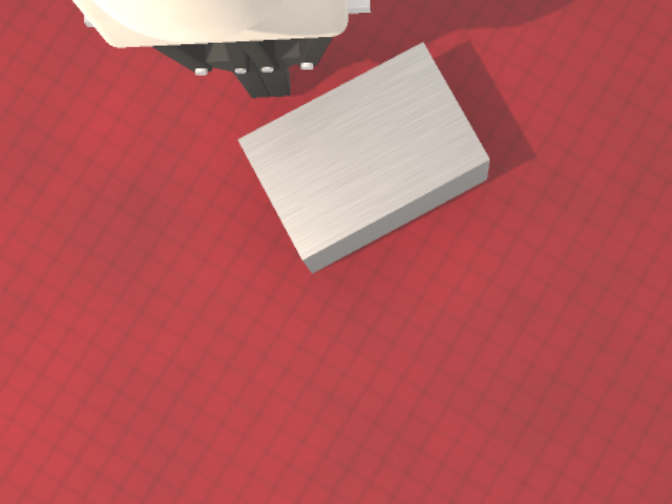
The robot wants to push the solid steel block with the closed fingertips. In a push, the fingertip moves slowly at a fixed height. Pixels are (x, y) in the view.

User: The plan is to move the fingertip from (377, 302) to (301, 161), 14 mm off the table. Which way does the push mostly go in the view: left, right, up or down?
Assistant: up

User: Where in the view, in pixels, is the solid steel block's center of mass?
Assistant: (366, 160)

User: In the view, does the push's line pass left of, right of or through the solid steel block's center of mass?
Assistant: Left of it

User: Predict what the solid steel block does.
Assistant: It slides, and turns clockwise by about 45° (seen from above).
